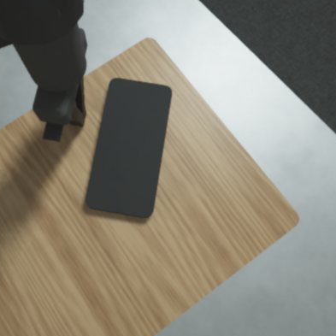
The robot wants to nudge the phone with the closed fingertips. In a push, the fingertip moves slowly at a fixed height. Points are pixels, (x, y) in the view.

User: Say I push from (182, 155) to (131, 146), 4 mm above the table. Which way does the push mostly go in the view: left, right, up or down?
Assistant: left

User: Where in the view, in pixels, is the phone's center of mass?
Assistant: (130, 145)

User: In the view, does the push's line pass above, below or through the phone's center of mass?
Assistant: Through it

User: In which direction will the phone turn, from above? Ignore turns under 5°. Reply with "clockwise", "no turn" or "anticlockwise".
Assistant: no turn
